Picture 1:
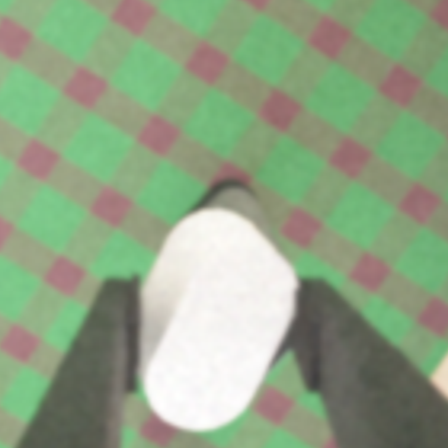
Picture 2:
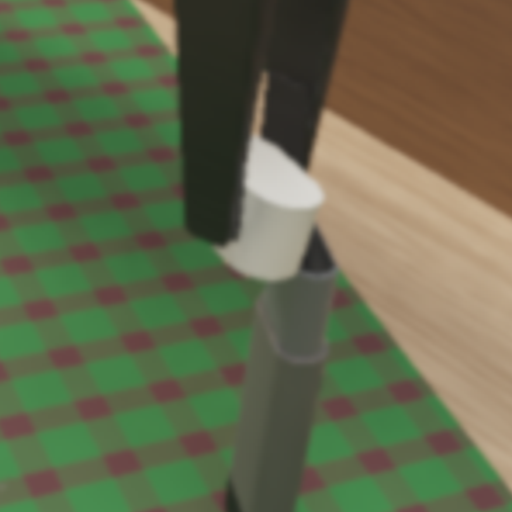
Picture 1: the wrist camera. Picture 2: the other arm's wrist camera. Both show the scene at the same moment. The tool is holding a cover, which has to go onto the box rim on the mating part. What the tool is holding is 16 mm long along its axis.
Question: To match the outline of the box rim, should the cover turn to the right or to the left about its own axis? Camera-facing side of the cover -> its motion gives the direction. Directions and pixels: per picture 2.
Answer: Left
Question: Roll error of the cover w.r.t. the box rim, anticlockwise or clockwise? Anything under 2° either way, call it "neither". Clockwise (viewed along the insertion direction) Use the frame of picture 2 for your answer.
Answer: Anticlockwise
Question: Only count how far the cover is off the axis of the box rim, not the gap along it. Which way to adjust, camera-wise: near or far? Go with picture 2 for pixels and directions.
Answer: Far.
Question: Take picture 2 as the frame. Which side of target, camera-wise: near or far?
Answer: Near.
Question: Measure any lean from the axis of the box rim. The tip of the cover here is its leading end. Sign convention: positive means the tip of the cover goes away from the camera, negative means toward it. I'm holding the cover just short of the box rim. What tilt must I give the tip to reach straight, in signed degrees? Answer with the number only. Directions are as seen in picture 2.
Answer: 8
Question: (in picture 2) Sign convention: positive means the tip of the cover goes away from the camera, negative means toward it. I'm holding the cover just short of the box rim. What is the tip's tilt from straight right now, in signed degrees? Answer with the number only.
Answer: -8
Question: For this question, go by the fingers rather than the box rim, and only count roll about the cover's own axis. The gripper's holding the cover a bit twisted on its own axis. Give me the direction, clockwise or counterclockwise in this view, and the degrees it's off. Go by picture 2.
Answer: Clockwise, 26°
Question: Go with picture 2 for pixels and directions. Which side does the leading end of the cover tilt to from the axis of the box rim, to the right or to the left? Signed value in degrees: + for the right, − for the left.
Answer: -9
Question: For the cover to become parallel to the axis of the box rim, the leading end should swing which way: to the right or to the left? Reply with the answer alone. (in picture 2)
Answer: Right
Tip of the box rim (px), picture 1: (252, 352)
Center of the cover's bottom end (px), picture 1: (194, 294)
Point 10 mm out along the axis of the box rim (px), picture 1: (260, 377)
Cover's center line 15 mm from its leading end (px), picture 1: (220, 336)
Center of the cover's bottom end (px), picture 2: (240, 240)
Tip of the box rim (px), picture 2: (306, 245)
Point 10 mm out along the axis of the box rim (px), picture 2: (314, 203)
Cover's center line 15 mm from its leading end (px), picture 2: (262, 172)
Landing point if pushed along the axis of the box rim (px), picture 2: (239, 247)
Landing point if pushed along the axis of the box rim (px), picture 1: (193, 290)
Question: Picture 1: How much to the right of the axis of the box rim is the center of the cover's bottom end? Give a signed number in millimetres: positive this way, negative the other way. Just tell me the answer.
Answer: -6.5
